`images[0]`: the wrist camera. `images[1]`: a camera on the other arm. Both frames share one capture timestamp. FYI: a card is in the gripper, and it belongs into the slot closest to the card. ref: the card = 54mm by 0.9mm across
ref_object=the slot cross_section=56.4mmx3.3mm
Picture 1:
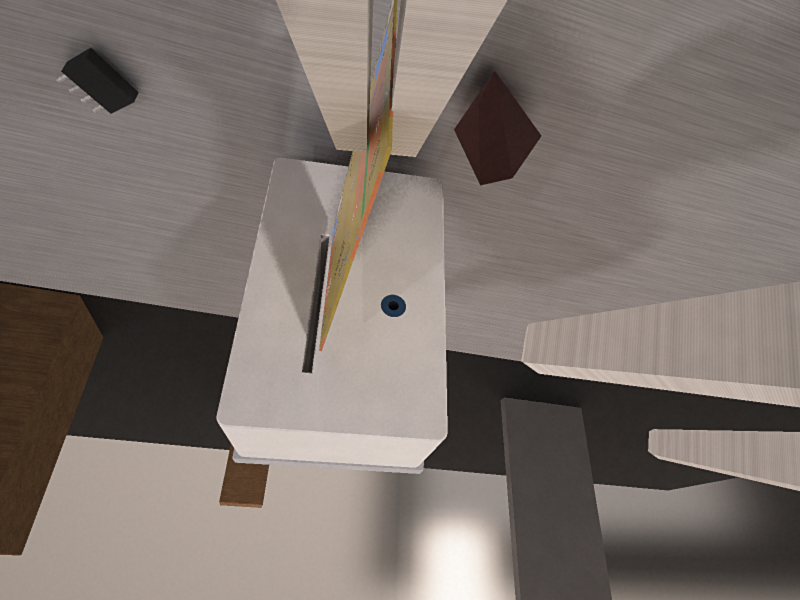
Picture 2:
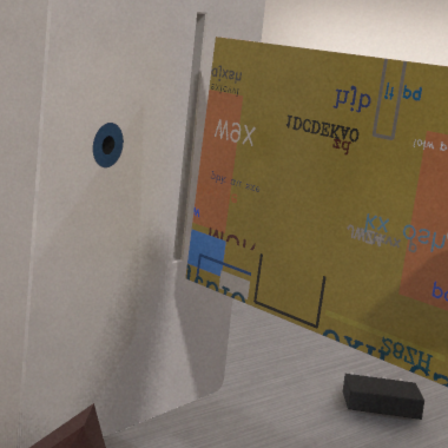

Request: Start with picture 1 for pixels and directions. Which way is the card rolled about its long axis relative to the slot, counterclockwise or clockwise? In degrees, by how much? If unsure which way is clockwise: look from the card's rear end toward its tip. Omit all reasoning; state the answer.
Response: 0 degrees
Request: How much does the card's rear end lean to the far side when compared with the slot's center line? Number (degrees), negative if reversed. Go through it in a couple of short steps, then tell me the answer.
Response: Tip at x=328, y=281
50 mm back along its center line: x=357, y=181
If it were straight, that would be at x=333, y=182
The difference has a component of 3.3 px to the far side
At about 2.85 px/mm, that's 3.3 / 2.85 = 1.2 mm
Its rear end leans asin(1.2 / 50) = 1° that way, so its tip points to the near side
So: 1
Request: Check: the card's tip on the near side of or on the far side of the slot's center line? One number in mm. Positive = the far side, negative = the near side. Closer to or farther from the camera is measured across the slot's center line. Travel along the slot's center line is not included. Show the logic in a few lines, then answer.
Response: Picture 1: tip at x=328, y=281, slot at x=316, y=297
Picture 2: tip at x=200, y=160, slot at x=189, y=140
Let g be the gap along the axis, d the offset away from picture 1's camera, and s the offset to the right in picture 1
s ≈ 3.9 mm
In picture 1 it looks 5.7 mm out along the axis: 0.49 g + 0.87 d - 0.02 s = 5.7
In picture 2 it looks 3.2 mm out along the axis: 0.81 g + 0.13 d - 0.57 s = 3.2
Solving: g = 6.2 mm, d = 3.2 mm
So: 3.2
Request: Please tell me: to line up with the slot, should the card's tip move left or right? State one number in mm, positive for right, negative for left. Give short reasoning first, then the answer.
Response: Tip at x=328, y=281, slot at x=316, y=297
Gap along the axis ≈ 6.1 mm
Pushed straight in, it lands at x=328, y=290
Its miss has a component of 10.9 px right
Scale that way ≈ 2.81 px/mm
Offset = 10.9 / 2.81 = 3.9 mm
So: -3.9
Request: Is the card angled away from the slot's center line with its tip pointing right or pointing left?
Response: left
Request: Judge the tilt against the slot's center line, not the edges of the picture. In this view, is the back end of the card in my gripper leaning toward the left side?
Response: No
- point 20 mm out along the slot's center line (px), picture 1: x=317, y=267
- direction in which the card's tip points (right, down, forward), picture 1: [-0.28, 0.50, 0.82]
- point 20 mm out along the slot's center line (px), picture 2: x=265, y=153
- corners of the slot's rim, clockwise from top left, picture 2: x=197, y=13, x=206, y=14, x=182, y=259, x=173, y=261
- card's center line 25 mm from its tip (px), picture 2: x=292, y=185
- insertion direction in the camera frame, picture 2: [-0.71, -0.17, 0.68]
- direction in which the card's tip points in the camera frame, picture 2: [-0.62, -0.21, 0.76]
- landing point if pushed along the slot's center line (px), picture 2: x=178, y=156
